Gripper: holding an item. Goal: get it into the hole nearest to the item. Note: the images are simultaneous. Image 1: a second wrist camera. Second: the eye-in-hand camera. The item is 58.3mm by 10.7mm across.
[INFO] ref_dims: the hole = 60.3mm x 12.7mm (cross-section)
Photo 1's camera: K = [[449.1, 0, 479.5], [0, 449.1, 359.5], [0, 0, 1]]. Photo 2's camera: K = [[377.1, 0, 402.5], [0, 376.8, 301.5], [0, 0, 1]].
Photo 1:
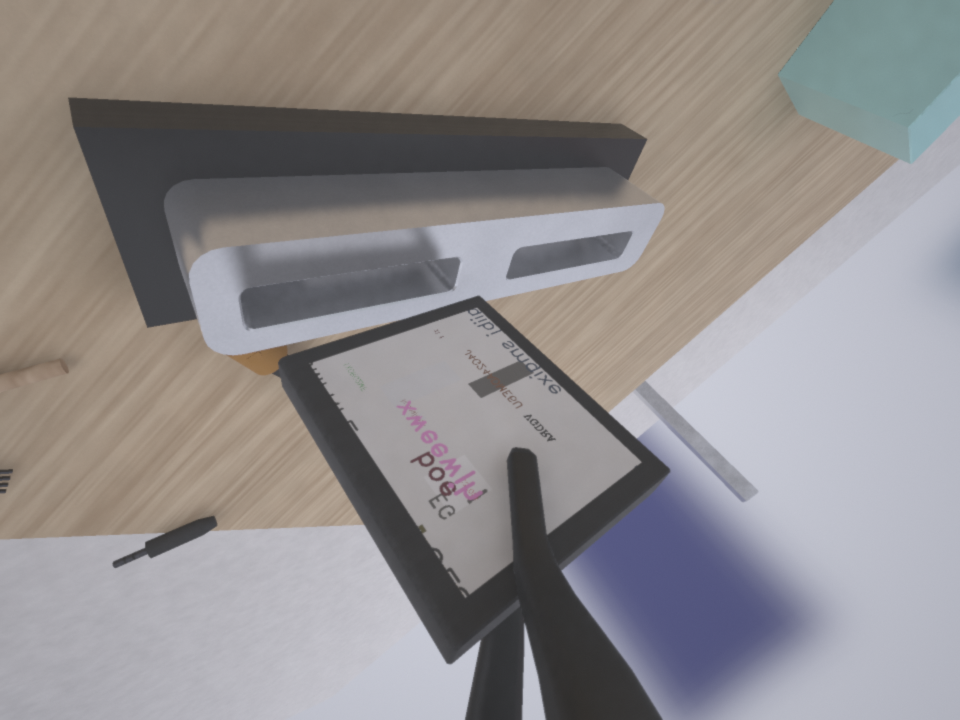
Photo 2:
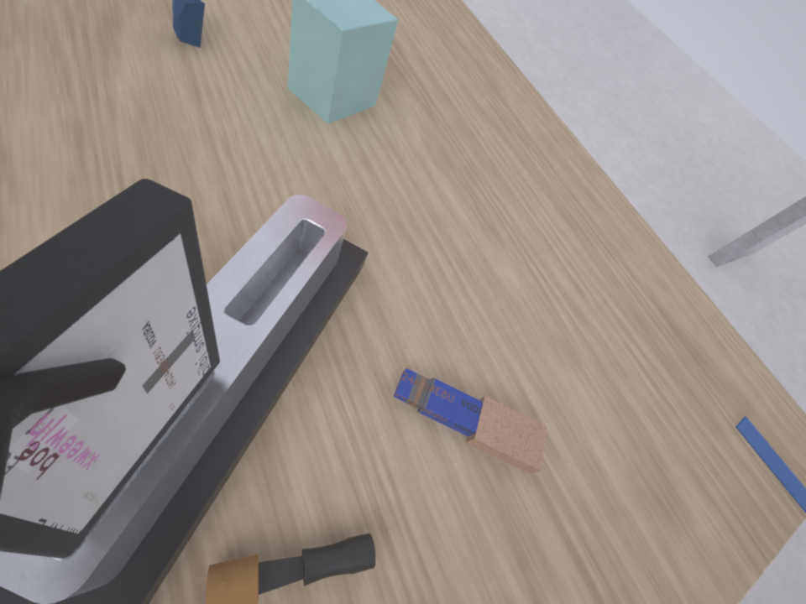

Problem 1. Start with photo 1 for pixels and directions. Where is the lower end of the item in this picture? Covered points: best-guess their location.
[391, 336]

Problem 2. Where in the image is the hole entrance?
[364, 291]

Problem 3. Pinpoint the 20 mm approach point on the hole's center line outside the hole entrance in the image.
[397, 339]

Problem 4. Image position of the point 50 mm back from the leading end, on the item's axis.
[513, 479]

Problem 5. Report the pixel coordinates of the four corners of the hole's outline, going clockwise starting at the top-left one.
[239, 290], [462, 257], [454, 291], [246, 332]

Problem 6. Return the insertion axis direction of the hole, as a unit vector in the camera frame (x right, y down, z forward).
[-0.53, -0.68, 0.51]

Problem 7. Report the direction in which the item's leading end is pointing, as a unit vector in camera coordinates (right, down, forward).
[-0.61, -0.62, 0.50]

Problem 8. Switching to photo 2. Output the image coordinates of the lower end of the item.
[140, 435]

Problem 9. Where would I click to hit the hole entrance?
[134, 442]

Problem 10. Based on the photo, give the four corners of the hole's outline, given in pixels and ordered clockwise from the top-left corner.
[184, 353], [216, 370], [66, 561], [22, 540]

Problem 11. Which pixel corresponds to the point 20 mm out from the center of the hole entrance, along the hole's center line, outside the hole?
[113, 428]

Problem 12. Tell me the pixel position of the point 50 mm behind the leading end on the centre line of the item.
[73, 352]

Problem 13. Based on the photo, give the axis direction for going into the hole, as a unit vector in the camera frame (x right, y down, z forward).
[-0.30, 0.49, 0.82]

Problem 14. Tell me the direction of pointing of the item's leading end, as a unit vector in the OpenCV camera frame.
[-0.29, 0.57, 0.77]

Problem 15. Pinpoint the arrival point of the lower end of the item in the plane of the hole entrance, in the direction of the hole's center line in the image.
[152, 444]

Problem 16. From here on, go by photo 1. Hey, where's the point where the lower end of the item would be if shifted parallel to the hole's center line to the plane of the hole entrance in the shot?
[370, 303]

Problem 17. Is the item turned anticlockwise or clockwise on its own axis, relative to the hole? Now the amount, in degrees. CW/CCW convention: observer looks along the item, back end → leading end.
anticlockwise, 2 deg

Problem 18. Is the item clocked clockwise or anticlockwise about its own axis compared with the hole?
anticlockwise

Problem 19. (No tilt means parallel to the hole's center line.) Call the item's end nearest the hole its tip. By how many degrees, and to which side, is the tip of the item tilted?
5° to the left

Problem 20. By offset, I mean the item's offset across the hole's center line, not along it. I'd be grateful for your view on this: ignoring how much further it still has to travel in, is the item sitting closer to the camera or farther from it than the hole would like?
farther

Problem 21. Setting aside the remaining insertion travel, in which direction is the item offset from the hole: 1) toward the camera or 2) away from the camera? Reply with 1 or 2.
2

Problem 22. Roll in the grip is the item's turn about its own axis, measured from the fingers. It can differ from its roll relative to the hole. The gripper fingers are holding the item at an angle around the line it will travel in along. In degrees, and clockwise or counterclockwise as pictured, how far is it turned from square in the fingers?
2 degrees, counterclockwise
